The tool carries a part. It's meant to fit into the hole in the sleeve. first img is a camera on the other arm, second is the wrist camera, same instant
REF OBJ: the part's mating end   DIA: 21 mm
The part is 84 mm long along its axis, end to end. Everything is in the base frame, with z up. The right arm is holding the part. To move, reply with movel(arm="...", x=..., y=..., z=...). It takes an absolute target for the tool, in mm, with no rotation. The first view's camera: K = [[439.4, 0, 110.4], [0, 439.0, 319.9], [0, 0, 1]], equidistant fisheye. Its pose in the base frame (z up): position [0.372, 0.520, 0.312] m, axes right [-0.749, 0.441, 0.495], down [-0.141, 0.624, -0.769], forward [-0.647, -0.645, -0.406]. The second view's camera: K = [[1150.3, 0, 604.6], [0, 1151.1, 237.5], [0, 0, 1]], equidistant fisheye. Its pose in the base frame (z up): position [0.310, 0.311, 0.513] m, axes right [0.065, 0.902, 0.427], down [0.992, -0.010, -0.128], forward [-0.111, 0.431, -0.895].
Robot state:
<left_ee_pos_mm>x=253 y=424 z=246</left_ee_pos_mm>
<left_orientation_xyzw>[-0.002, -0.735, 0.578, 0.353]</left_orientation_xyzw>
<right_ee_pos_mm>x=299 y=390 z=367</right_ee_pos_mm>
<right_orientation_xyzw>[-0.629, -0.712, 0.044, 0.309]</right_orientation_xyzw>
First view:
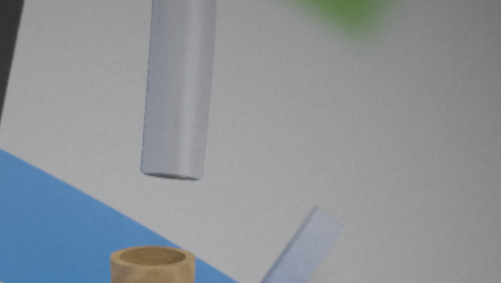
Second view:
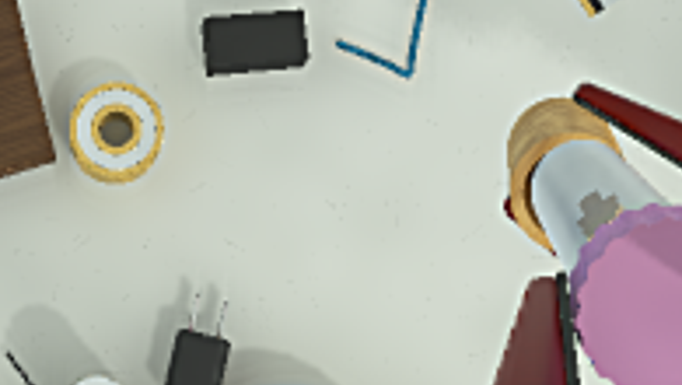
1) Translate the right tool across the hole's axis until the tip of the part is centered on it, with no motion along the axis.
movel(arm="right", x=306, y=391, z=364)
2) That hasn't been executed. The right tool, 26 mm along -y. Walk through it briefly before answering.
Now at x=299 y=390 z=367
Move by x=0 y=-26 z=0
x: 299 + 0 = 299
y: 390 - 26 = 364
z: 367 + 0 = 367
Answer: movel(arm="right", x=299, y=364, z=367)
